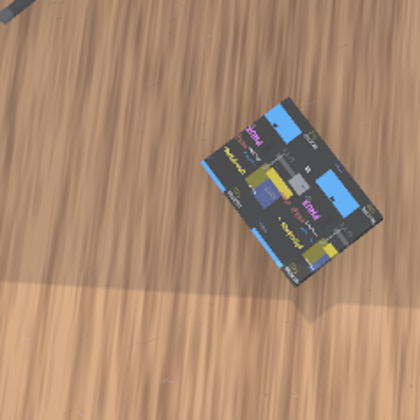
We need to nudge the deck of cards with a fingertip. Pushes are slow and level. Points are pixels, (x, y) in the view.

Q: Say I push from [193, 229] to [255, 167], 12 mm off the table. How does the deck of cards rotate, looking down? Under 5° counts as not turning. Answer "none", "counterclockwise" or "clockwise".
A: clockwise
